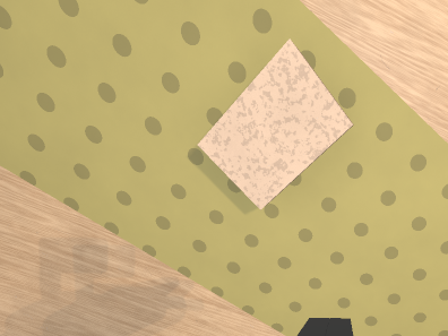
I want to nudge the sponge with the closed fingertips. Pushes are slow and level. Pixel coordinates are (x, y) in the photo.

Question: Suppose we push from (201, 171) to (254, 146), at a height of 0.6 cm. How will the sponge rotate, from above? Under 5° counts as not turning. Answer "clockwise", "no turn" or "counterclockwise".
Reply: no turn
